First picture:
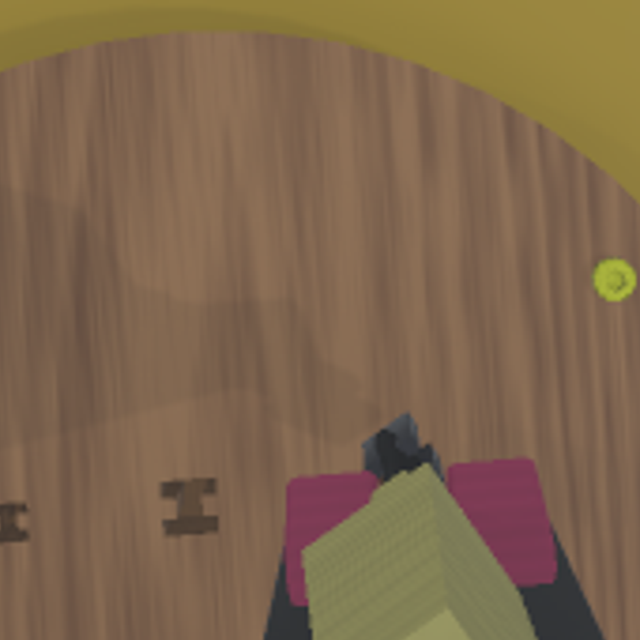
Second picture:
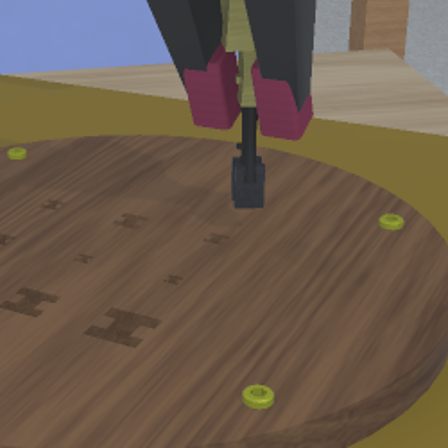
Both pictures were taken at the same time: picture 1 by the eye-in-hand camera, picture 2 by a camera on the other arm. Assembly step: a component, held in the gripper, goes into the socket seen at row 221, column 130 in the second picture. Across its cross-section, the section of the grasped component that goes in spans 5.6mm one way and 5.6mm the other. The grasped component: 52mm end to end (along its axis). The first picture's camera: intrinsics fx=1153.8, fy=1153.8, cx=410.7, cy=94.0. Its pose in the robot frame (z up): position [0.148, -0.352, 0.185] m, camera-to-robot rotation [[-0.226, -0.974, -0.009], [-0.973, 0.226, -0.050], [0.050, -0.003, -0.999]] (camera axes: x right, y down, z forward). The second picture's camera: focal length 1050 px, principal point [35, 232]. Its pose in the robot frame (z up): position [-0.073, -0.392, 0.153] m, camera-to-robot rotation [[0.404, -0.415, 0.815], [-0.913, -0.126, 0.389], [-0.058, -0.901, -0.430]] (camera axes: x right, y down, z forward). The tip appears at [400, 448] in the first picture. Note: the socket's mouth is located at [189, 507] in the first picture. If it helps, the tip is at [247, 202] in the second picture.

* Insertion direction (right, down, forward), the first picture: [-0.05, 0.00, 1.00]
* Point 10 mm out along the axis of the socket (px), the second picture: [129, 175]
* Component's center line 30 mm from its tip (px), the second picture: [251, 53]
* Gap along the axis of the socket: 6 mm
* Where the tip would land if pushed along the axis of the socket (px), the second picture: [246, 230]
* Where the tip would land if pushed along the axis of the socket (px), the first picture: [398, 431]

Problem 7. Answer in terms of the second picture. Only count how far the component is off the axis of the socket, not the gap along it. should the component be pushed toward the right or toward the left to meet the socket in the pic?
toward the left

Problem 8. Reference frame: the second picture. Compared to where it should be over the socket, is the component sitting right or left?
right

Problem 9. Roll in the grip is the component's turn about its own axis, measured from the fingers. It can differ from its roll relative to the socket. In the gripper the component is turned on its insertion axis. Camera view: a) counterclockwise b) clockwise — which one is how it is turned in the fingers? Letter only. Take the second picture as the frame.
a

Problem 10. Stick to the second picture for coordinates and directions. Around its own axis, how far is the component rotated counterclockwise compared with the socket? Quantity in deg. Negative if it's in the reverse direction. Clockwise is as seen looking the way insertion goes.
31

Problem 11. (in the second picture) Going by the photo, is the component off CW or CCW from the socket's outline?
It's off 31° CCW.

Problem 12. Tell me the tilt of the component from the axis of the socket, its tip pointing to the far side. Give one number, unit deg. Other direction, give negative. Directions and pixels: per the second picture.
0

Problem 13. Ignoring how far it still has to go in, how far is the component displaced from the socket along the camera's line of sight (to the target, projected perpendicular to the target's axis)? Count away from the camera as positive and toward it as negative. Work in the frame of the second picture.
-4 mm

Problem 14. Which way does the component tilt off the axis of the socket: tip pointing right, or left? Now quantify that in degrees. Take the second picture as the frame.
0°

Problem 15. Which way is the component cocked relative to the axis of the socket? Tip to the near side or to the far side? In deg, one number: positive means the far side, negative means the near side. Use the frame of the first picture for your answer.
0

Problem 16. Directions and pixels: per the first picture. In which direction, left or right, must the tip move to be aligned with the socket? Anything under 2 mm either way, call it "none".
Left

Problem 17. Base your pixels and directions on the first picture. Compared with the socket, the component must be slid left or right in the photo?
Left

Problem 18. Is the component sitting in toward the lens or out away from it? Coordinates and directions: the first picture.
in
